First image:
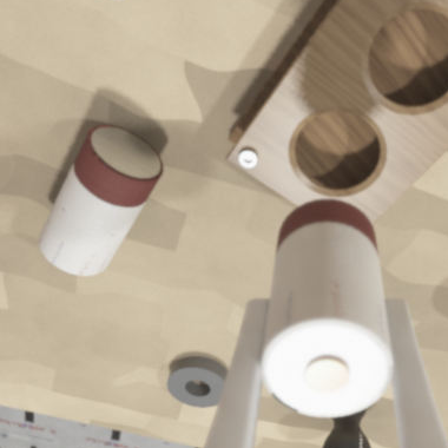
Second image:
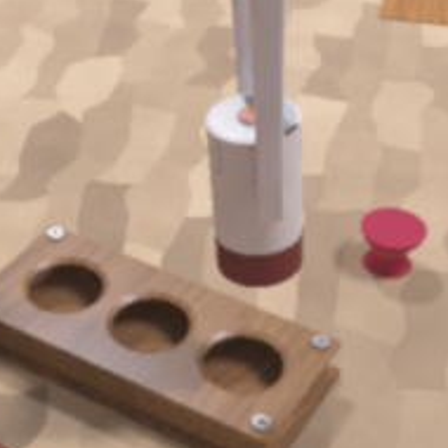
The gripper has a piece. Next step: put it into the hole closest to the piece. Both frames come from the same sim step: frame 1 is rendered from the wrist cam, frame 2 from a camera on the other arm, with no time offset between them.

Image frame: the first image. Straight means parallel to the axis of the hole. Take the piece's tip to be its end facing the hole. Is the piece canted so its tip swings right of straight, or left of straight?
Left
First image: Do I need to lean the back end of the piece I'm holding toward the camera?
No.
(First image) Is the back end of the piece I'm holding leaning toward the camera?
Yes.
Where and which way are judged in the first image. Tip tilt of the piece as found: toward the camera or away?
As found, the tip is tilted 5° away from the camera.
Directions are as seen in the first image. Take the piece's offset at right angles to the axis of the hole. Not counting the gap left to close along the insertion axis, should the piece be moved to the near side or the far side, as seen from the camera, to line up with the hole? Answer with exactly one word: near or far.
near
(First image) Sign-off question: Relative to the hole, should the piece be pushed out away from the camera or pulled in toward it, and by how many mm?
In toward the camera, 2.3 mm
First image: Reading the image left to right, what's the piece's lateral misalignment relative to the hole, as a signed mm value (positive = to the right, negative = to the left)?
-1.9 mm
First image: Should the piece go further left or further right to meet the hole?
right
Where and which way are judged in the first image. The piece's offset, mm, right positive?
-1.9 mm
